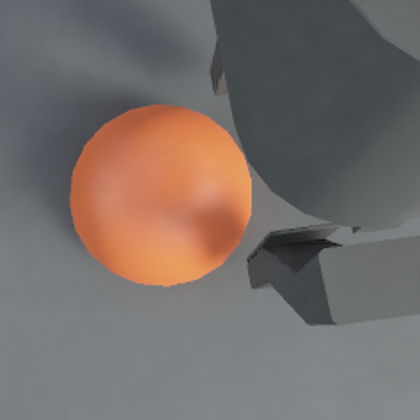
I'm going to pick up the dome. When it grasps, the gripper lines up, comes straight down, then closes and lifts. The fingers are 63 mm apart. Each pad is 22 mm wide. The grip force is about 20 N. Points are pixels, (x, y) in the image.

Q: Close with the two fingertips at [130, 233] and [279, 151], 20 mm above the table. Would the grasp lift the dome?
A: No.
